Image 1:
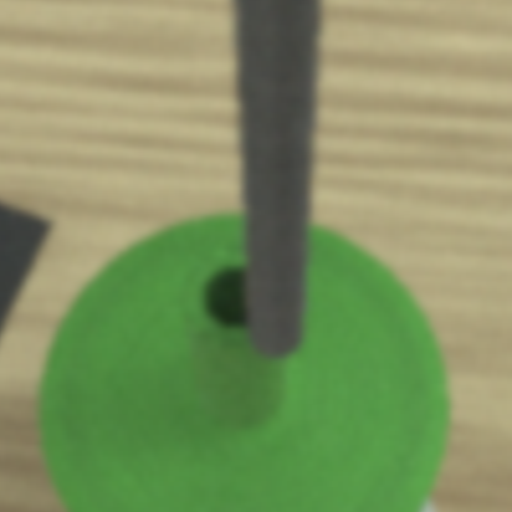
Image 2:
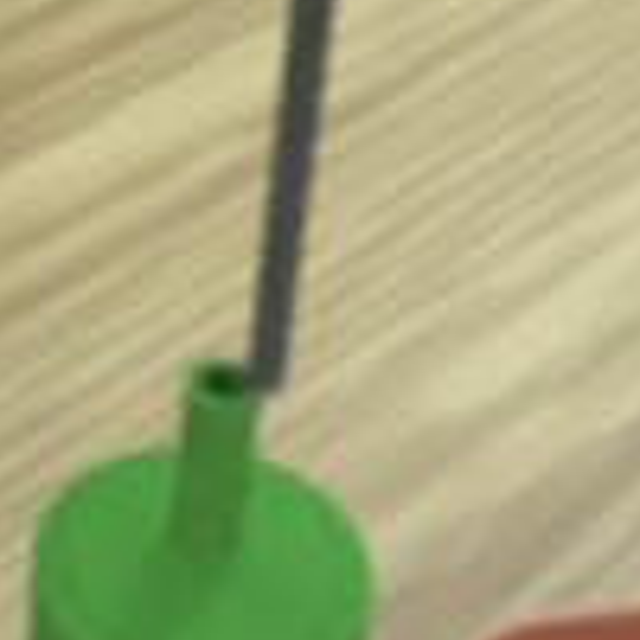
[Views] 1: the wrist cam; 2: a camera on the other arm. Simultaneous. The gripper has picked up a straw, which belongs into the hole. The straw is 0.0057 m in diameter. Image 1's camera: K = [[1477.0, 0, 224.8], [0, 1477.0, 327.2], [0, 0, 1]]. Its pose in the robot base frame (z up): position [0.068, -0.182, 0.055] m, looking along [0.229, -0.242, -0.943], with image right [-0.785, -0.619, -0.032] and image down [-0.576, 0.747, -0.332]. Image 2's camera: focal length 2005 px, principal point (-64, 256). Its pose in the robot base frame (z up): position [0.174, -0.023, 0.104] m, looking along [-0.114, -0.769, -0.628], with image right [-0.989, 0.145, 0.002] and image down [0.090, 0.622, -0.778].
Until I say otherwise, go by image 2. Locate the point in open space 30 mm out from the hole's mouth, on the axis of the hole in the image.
(245, 212)
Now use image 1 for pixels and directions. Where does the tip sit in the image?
(276, 332)
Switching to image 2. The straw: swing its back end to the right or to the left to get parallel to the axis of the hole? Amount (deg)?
Right, 0.6 degrees
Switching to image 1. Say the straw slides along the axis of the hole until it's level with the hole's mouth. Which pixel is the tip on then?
(276, 333)
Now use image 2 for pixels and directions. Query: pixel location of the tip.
(264, 380)
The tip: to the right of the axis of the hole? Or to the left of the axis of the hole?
Right
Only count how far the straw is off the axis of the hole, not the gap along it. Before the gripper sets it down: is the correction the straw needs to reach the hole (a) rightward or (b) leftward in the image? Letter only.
b
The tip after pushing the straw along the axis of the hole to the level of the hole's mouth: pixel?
(264, 381)
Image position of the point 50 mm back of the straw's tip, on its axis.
(303, 79)
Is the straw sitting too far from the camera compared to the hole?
Yes
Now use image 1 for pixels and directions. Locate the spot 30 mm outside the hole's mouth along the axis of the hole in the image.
(226, 169)
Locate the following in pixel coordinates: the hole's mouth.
(235, 296)
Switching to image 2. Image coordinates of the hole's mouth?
(224, 382)
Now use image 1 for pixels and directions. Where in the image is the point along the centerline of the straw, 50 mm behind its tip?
(277, 84)
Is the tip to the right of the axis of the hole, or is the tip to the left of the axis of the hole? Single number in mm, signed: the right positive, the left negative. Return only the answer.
4
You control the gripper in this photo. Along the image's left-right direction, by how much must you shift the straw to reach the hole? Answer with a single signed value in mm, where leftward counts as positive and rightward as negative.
+4 mm
